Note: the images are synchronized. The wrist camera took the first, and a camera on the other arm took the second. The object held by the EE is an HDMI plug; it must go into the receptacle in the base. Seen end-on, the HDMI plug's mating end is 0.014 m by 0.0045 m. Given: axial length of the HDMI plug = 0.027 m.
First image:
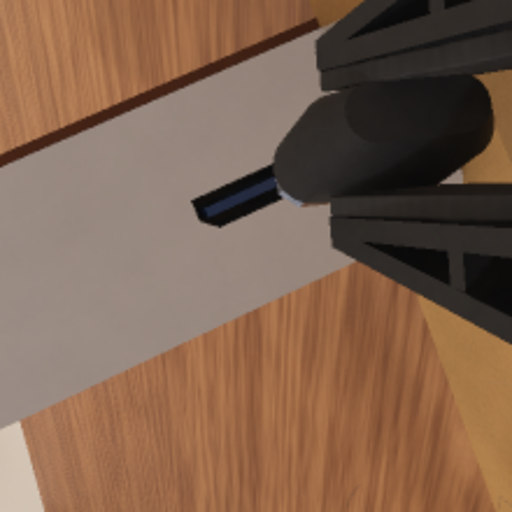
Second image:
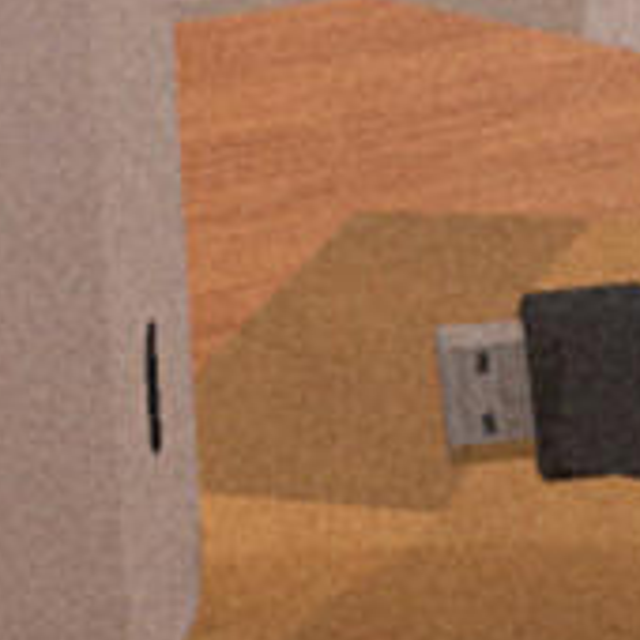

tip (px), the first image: (337, 183)
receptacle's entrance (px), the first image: (244, 196)
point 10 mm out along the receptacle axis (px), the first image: (271, 192)
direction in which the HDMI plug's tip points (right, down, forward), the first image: [-0.03, 0.21, 0.98]
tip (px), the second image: (441, 397)
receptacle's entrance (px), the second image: (152, 390)
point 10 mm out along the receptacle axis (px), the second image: (246, 392)
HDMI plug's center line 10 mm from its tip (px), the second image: (539, 387)
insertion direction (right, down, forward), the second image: [-0.98, 0.00, 0.21]
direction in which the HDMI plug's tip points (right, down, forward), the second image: [-0.99, 0.10, -0.02]
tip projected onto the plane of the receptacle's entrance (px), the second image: (152, 390)
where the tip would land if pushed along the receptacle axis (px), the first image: (244, 197)
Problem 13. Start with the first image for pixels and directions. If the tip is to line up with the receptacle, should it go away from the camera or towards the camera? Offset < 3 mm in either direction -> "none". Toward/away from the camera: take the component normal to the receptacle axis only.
none
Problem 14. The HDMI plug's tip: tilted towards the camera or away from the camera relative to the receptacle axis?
away
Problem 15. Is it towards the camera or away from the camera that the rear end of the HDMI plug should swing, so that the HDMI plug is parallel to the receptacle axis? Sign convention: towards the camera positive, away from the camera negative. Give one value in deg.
-6
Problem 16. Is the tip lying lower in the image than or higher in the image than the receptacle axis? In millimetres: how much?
lower, 0.2 mm
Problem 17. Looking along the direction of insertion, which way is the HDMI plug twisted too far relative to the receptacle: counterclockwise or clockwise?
clockwise
